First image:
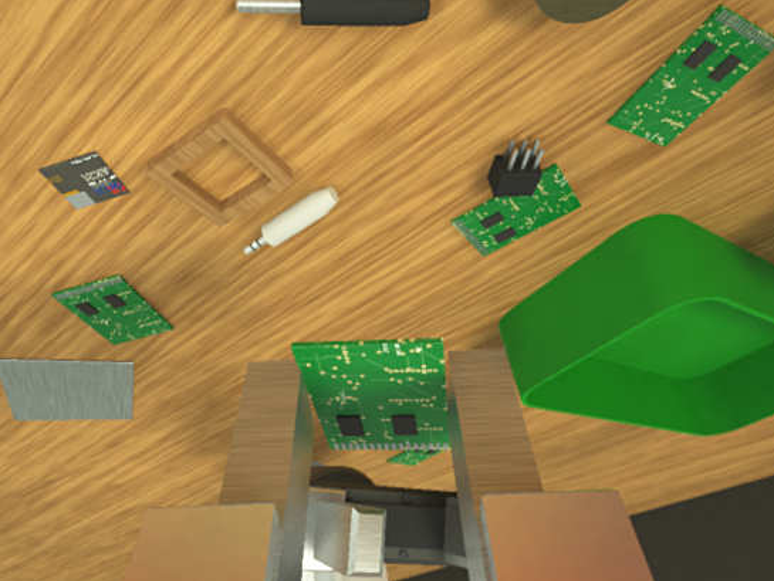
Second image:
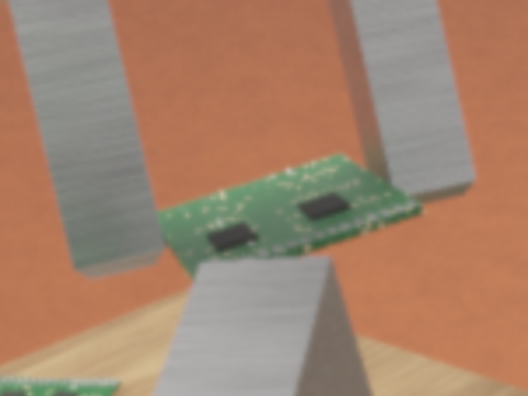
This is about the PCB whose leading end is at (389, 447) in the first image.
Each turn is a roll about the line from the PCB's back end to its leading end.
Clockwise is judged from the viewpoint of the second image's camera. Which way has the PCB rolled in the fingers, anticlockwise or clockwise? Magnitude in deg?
anticlockwise, 5.0°

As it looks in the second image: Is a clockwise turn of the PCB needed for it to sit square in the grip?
yes

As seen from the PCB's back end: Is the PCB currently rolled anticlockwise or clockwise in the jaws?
clockwise

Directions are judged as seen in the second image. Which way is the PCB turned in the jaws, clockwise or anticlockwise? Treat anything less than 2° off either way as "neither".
anticlockwise
